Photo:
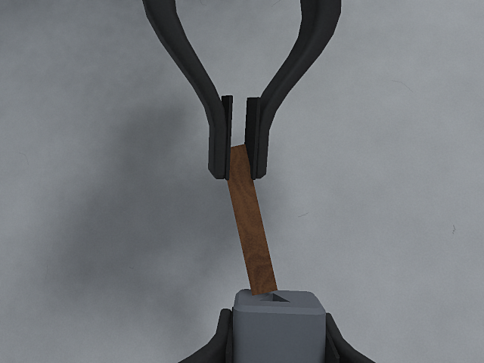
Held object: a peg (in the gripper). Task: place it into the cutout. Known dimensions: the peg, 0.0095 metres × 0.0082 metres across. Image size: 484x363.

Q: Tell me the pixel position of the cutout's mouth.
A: (274, 298)
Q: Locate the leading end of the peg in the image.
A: (264, 290)
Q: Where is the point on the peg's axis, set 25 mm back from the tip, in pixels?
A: (250, 224)
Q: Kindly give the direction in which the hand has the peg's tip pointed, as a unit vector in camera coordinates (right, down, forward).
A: [0.22, 0.98, -0.04]
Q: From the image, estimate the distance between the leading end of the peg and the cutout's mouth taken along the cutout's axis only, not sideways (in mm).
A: 1.4 mm
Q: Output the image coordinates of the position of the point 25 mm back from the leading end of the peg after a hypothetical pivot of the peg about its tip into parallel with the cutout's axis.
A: (266, 223)
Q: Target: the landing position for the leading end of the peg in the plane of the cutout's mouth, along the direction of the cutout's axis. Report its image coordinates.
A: (264, 294)
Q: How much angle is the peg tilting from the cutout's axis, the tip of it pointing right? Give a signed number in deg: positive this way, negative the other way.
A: 14
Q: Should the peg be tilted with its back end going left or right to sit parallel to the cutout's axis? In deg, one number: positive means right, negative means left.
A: 14
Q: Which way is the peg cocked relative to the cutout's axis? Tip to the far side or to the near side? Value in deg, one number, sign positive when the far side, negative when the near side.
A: 2
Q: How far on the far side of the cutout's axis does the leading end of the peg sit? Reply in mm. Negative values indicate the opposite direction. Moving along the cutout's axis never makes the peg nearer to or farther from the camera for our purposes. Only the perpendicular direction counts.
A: 4.2
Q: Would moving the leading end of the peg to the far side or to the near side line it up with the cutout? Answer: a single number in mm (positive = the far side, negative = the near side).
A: -4.2
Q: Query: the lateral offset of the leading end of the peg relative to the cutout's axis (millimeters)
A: 5.5 mm
